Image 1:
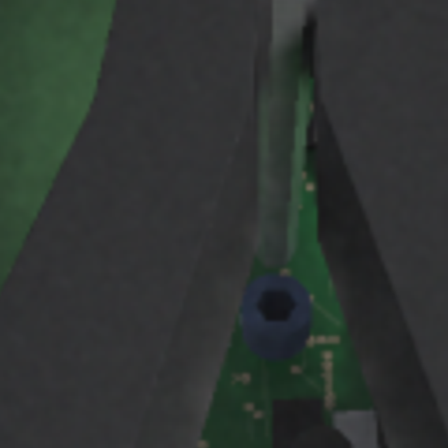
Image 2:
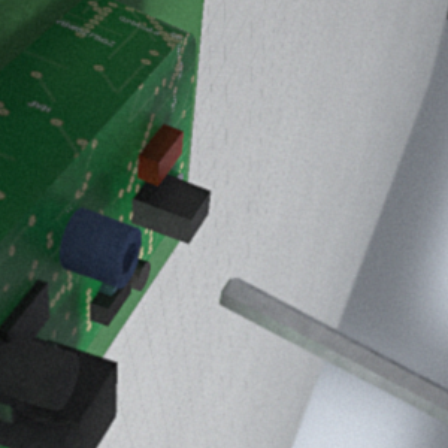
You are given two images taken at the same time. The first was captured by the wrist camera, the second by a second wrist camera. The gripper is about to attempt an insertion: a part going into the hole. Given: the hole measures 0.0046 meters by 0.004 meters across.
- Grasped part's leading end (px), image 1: [274, 250]
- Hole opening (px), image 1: [276, 304]
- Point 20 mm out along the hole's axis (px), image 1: [274, 214]
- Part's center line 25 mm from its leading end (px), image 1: [278, 169]
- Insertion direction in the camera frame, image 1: [-0.01, 0.59, 0.81]
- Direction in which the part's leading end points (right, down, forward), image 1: [-0.04, 0.41, 0.91]
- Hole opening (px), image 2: [129, 258]
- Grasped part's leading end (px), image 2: [227, 290]
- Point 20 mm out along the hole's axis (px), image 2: [292, 316]
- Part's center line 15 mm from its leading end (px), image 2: [335, 347]
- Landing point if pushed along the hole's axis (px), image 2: [130, 255]
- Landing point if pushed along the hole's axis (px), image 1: [275, 300]
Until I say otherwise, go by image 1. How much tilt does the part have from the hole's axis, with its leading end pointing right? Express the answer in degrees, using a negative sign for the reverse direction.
-1
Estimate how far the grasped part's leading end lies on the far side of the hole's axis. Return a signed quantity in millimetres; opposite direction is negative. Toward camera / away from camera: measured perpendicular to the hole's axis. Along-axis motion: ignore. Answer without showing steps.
1
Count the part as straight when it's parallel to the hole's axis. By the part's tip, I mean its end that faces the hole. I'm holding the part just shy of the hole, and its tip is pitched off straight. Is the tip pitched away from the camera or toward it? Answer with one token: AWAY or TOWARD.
AWAY
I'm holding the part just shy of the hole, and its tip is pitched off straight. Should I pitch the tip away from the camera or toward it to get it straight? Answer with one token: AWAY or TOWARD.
TOWARD
